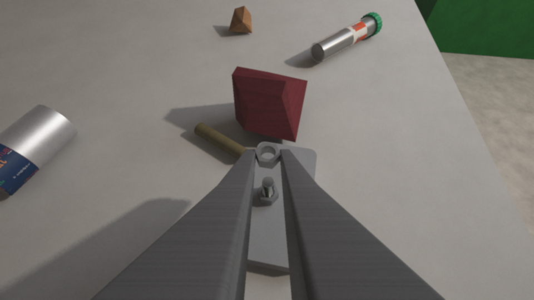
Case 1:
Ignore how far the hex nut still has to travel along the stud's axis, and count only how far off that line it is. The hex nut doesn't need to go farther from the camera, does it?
No, it doesn't.
